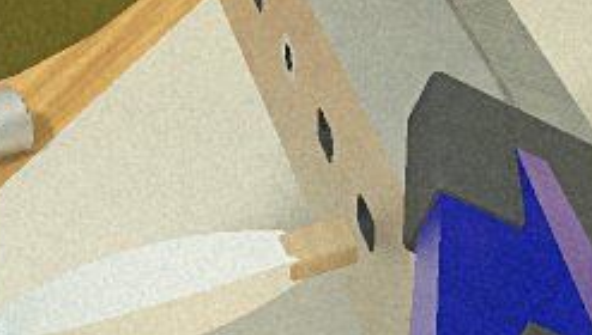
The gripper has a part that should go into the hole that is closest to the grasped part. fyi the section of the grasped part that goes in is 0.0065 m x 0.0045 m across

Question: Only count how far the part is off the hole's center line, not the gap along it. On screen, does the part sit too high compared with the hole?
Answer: No

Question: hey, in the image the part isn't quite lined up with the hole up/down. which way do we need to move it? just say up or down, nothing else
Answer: up

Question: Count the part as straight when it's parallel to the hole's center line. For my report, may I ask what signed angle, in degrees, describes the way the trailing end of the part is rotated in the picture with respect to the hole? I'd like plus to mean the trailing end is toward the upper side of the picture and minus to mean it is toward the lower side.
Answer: -6.8°

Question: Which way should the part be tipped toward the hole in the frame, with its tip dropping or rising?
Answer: dropping
